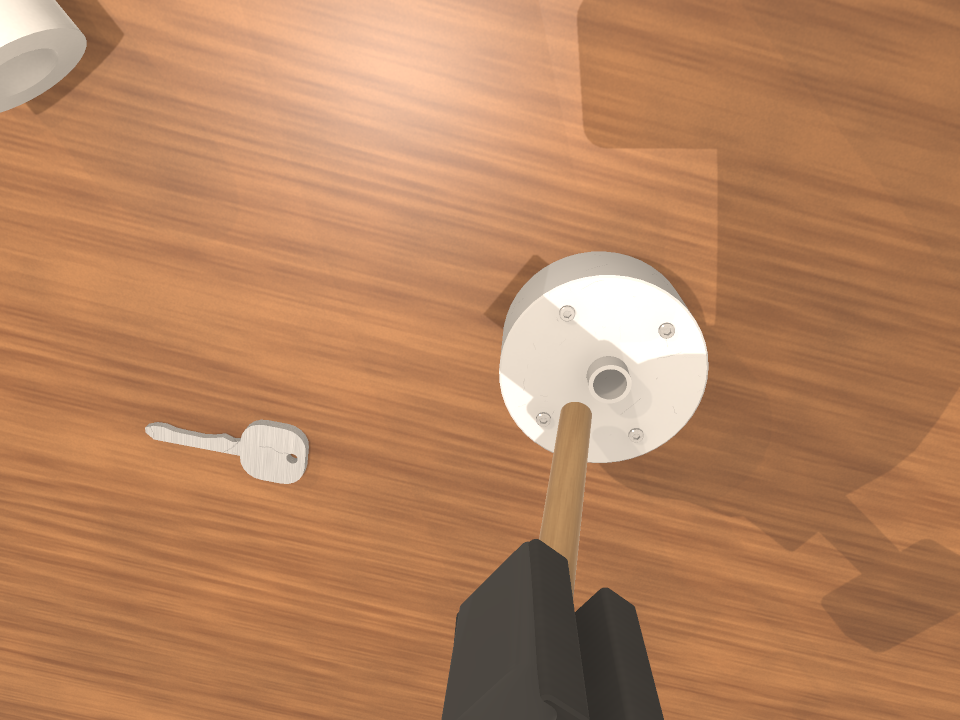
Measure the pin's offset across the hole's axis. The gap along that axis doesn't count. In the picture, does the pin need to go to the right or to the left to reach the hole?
It needs to go to the right.
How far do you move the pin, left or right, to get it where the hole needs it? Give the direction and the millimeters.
10.6 mm right
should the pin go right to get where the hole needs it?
yes
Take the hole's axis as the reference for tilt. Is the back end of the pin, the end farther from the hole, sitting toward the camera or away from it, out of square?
Away from it
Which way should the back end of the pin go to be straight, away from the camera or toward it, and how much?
Toward the camera, 7 degrees.
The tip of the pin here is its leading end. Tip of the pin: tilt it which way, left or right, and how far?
10° to the left
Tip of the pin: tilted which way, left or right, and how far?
10° to the right
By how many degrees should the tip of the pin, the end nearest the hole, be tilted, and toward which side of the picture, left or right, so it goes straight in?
10° to the left
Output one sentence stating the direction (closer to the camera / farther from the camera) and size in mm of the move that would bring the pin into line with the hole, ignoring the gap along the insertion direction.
Move it 5.8 mm closer to the camera.
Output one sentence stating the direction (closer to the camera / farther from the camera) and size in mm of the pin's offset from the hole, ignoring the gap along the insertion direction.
The pin is 5.8 mm farther from the camera.
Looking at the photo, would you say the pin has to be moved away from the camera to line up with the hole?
No
